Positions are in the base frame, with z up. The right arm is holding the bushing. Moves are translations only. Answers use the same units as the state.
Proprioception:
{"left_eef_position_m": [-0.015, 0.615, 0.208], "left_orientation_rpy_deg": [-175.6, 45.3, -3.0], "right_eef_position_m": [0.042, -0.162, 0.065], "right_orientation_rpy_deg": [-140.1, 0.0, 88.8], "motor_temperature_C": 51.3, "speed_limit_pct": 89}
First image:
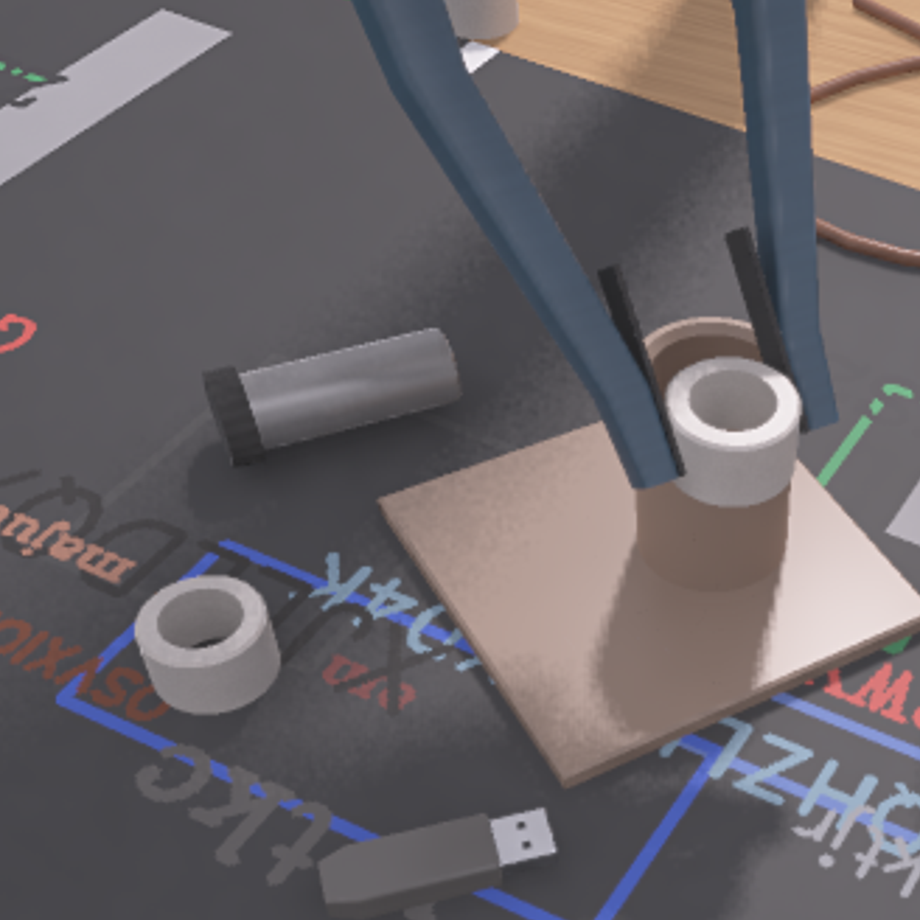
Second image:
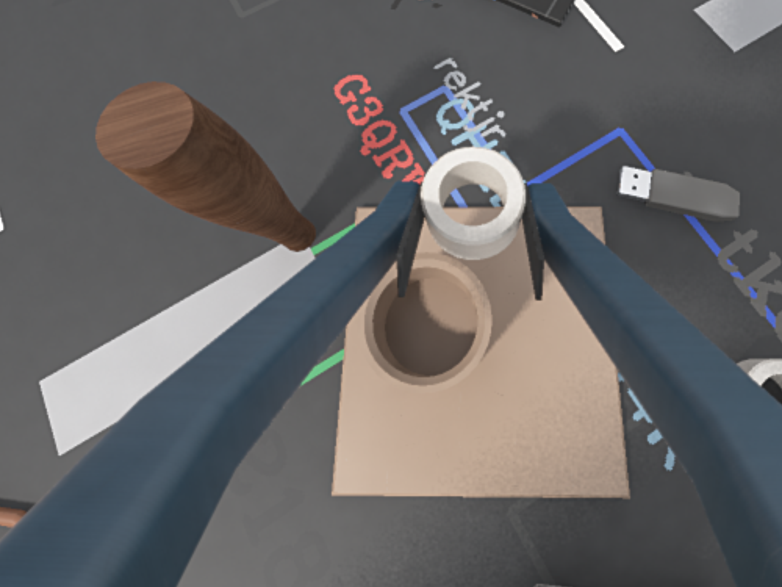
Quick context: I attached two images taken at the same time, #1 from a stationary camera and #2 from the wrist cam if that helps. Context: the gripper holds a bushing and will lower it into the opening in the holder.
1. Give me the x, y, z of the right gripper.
[0.042, -0.162, 0.065]
